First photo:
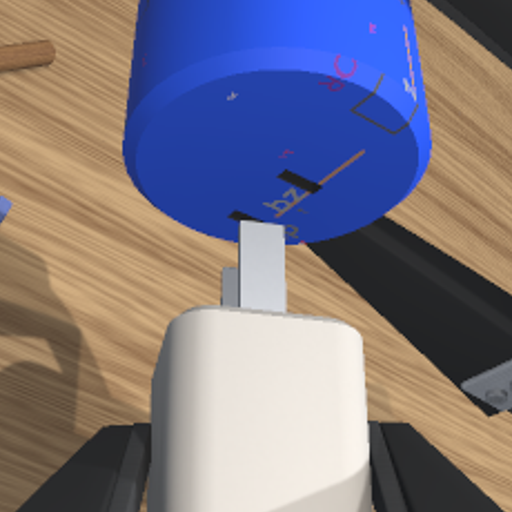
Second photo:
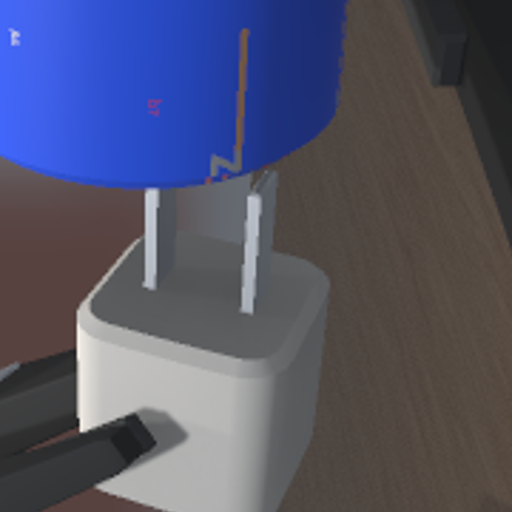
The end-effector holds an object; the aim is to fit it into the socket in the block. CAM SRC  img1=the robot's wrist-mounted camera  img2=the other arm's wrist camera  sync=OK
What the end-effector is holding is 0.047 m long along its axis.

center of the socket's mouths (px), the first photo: (274, 202)
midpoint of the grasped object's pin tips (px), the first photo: (251, 247)
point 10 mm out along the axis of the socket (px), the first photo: (275, 255)
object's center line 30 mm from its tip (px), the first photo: (252, 435)
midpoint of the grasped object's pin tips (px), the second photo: (212, 170)
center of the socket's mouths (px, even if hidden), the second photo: (203, 116)
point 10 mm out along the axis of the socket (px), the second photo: (200, 191)
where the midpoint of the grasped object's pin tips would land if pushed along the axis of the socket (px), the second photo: (215, 103)
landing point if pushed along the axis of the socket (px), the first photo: (251, 199)
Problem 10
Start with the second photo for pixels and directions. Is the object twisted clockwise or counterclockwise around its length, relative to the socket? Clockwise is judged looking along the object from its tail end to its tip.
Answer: counterclockwise
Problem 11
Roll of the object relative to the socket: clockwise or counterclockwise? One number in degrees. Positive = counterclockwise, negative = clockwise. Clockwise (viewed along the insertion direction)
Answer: +24
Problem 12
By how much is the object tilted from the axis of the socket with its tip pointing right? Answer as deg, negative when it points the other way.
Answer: 0
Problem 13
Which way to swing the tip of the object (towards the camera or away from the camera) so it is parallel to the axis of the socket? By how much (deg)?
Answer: 0°
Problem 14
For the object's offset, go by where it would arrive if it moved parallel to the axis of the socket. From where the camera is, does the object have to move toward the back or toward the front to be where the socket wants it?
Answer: front
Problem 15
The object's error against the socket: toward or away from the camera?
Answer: Away
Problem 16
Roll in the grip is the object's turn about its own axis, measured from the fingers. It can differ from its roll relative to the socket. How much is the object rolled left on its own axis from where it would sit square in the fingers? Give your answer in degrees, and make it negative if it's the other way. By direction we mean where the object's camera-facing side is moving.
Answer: -13
